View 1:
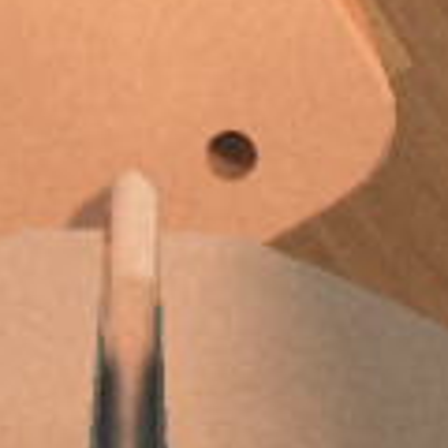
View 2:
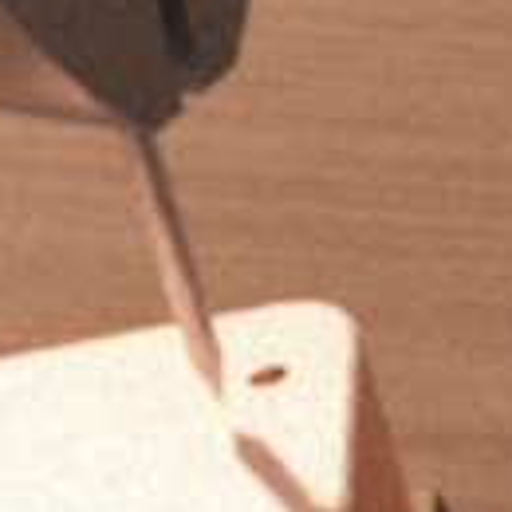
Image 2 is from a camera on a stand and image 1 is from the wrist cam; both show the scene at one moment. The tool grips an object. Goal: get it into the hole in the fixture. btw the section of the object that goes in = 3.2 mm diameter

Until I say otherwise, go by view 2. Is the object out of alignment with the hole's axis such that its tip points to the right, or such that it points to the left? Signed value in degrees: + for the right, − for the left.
0

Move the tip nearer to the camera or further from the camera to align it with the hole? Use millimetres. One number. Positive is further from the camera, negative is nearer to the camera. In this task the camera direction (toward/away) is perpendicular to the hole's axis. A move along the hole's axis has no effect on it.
5.6

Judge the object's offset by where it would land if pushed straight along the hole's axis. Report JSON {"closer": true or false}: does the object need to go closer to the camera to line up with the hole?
{"closer": false}

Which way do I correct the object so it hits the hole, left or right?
right

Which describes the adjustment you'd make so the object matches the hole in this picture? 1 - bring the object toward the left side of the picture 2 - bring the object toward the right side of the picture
2
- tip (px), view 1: [132, 172]
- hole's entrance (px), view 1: [230, 155]
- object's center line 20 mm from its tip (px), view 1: [130, 279]
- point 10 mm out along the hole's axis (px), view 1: [236, 204]
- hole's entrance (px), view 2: [268, 376]
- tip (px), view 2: [221, 403]
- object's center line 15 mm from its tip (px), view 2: [176, 261]
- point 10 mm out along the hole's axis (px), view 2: [238, 283]
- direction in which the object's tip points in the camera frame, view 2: [0.32, 0.86, 0.40]
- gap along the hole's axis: 2.0 mm
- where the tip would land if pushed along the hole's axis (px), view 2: [227, 421]
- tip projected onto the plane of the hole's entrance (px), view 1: [133, 163]
